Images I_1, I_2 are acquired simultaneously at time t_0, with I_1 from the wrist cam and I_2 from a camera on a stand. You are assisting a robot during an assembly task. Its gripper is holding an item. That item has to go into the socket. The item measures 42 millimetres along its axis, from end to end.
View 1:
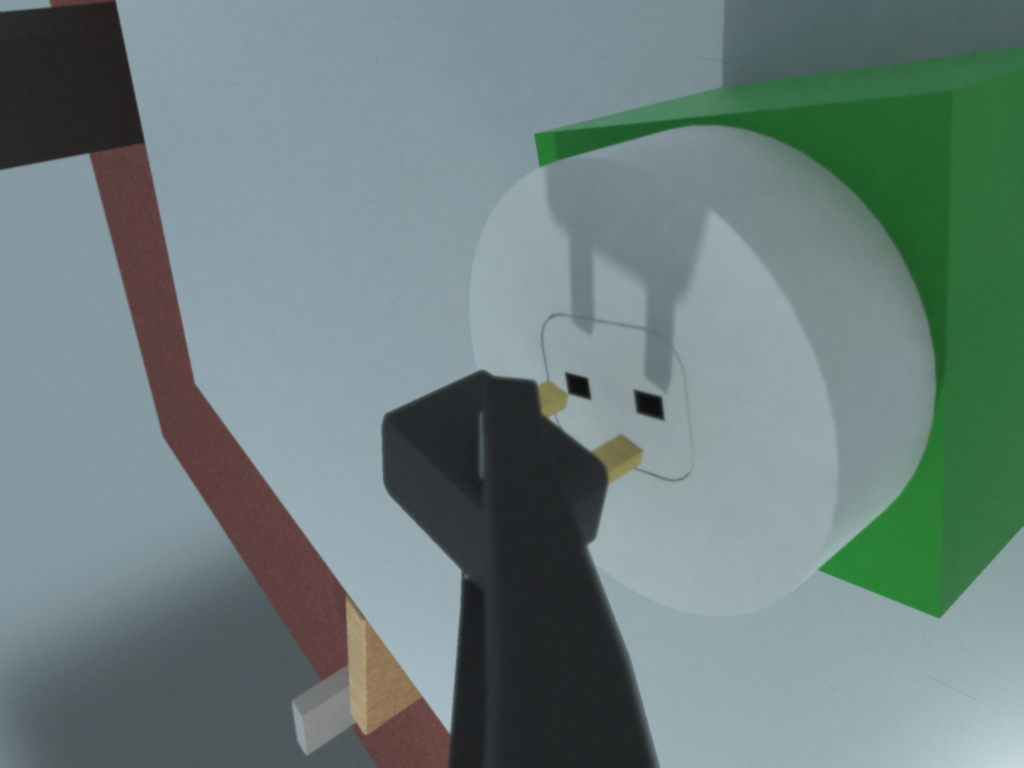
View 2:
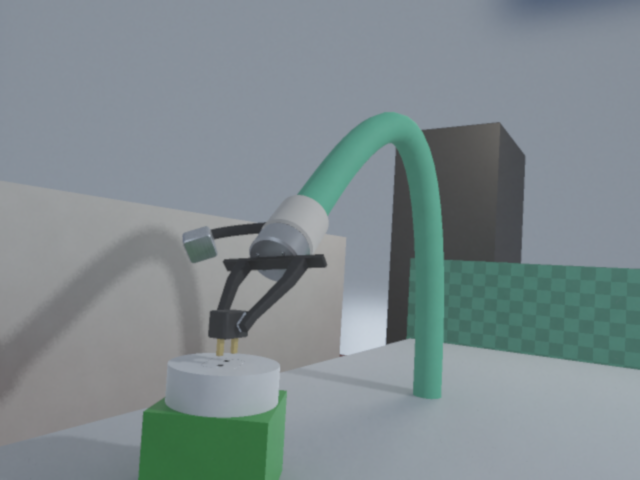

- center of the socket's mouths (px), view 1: x=611, y=395
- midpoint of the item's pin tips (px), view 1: x=594, y=419
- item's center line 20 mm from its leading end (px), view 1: x=526, y=458
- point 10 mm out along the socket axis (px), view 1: x=579, y=412
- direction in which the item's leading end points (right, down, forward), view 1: [0.75, -0.36, 0.56]
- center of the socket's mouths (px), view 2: x=223, y=363
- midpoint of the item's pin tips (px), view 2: x=226, y=354
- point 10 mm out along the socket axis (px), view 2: x=224, y=352
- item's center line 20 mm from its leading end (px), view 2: x=228, y=333
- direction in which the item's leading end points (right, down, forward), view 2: [-0.06, 1.00, -0.07]
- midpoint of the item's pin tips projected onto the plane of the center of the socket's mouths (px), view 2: x=226, y=362
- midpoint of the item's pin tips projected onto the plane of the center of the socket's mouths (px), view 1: x=619, y=405
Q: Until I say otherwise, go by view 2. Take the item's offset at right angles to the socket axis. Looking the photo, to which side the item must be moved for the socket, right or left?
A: Left
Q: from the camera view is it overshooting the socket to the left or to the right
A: to the right
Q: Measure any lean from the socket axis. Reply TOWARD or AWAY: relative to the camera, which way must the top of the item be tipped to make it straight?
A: TOWARD
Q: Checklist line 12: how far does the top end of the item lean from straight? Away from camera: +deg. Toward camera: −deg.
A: 2°
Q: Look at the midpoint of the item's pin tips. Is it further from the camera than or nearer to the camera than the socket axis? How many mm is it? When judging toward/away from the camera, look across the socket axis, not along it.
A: further, 1 mm
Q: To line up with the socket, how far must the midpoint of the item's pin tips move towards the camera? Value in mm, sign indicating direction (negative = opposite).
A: 1
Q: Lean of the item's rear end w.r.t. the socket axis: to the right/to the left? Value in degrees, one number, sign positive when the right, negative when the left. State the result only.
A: 0
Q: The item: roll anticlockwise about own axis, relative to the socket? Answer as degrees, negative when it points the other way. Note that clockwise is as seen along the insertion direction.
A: -23
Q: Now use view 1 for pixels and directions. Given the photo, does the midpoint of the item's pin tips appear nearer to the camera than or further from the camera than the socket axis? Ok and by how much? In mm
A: nearer, 1 mm
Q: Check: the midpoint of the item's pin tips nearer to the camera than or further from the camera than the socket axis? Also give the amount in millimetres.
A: nearer, 1 mm
